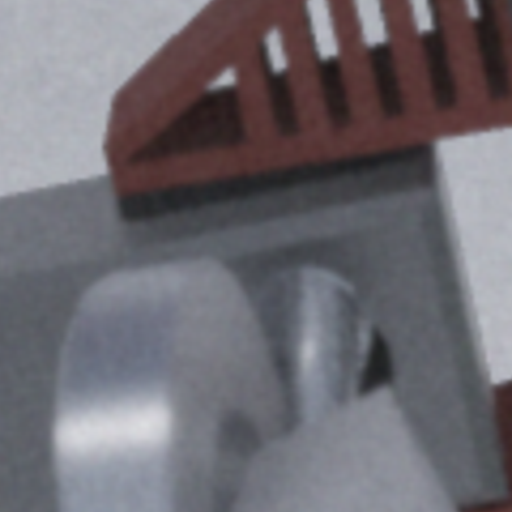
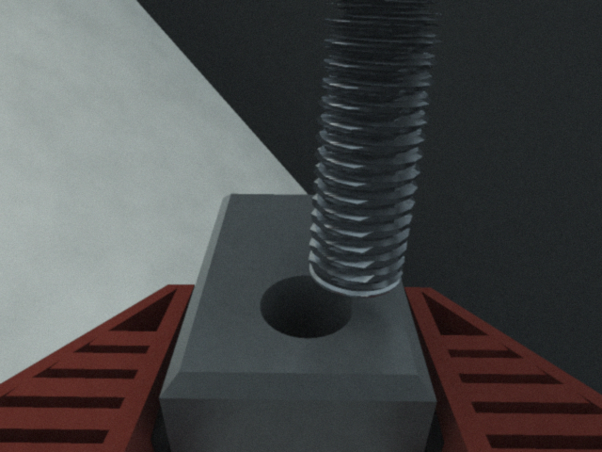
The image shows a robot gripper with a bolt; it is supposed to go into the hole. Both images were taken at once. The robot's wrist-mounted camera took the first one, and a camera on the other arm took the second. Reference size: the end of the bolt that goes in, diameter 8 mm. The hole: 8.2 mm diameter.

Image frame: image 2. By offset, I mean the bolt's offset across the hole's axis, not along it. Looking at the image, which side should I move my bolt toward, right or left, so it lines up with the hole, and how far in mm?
Left, 4 mm
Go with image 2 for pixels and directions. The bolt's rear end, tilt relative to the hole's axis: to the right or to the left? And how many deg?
1° right
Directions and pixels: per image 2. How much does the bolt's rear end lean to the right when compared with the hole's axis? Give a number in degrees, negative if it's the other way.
1
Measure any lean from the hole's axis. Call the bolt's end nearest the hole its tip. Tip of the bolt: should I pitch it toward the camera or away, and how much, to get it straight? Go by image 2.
Away, 5°
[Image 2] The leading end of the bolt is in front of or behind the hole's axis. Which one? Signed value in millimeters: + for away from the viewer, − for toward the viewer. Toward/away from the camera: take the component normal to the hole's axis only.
1
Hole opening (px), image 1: (325, 370)
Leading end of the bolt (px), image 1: (305, 328)
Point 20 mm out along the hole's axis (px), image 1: (319, 508)
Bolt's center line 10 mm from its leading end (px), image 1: (283, 389)
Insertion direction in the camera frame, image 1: [0.01, -0.24, 0.97]
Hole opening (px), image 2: (306, 304)
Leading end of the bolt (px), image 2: (354, 273)
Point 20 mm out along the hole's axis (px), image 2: (312, 69)
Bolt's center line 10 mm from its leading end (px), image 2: (367, 159)
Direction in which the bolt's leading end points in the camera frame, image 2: [-0.04, 0.90, 0.44]
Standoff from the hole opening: 3 mm
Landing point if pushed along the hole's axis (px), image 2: (351, 303)
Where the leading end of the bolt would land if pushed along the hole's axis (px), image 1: (307, 309)
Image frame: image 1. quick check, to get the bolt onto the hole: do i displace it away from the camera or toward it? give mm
away from the camera, 4 mm
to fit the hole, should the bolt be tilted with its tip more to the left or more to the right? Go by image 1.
left
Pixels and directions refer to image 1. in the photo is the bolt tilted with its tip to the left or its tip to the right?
right
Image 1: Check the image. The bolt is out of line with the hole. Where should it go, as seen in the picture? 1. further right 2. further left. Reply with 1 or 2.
1
